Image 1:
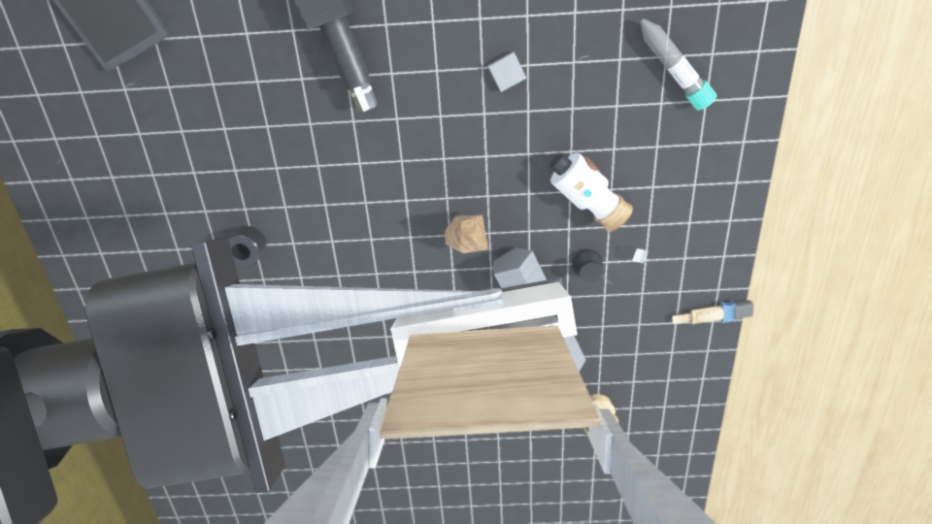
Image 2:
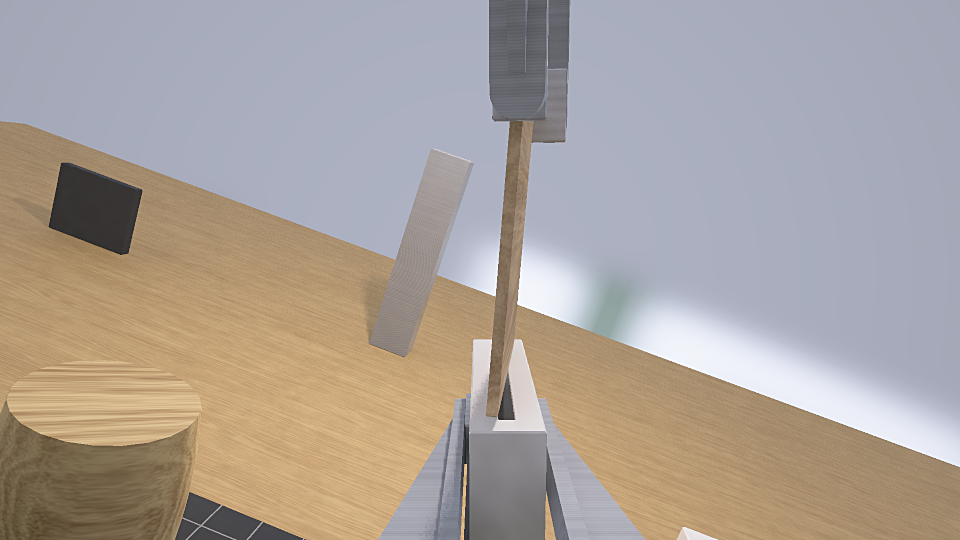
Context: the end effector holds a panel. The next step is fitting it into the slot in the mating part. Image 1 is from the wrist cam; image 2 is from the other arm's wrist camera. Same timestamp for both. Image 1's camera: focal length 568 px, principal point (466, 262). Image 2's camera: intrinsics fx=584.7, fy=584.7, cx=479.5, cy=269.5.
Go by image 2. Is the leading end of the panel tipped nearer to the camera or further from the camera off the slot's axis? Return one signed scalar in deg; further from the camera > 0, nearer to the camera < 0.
1
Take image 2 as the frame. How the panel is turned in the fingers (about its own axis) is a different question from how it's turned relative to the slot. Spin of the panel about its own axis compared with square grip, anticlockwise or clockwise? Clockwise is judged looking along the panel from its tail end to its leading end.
Anticlockwise
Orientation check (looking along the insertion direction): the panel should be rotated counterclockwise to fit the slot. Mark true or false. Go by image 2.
True
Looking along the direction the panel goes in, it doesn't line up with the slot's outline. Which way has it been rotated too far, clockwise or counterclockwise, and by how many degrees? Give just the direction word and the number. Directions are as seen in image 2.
clockwise 7
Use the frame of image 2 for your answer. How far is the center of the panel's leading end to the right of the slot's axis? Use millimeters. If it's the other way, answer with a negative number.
0.2
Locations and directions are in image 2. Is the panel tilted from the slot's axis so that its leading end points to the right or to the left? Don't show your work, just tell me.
Left
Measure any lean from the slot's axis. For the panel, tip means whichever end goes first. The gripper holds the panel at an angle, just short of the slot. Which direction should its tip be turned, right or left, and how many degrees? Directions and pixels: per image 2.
Right, 4 degrees
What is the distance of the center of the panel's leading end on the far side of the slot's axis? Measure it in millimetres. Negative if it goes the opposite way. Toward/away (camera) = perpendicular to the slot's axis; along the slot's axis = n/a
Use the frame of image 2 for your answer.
0.1
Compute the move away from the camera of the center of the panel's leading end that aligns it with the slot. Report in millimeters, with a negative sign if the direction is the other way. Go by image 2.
-0.1
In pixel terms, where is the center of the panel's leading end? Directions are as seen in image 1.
(483, 332)
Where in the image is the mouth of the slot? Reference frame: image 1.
(483, 331)
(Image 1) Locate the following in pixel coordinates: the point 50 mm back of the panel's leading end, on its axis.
(487, 391)
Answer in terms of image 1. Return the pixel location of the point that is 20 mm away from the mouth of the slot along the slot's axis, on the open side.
(484, 347)
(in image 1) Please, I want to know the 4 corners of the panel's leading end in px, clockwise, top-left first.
(409, 334), (558, 325), (558, 331), (410, 340)
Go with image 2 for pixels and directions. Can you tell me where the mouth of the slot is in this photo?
(501, 374)
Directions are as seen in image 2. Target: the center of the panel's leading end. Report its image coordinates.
(502, 373)
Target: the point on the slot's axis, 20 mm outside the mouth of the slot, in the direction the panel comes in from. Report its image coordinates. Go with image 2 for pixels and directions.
(502, 296)
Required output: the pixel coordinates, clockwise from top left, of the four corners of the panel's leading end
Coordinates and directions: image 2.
(505, 342), (514, 343), (497, 417), (485, 416)
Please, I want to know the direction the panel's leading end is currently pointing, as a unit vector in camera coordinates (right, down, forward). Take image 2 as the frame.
[-0.08, 0.98, 0.16]
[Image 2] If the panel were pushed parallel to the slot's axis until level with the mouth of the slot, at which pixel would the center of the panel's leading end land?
(502, 374)
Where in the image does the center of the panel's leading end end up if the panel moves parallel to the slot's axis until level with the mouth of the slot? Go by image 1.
(483, 332)
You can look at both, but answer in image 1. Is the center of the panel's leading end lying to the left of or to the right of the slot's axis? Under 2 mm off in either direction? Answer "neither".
neither
